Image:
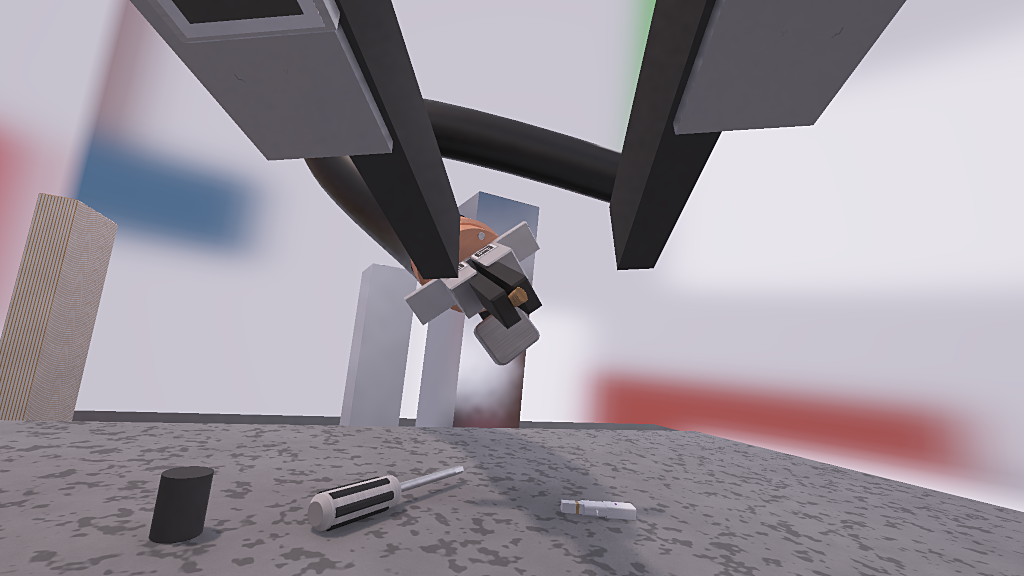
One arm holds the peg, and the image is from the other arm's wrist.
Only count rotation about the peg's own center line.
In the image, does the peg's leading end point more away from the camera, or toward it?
toward
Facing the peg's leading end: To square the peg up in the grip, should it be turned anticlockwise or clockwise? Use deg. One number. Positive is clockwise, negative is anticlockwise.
2
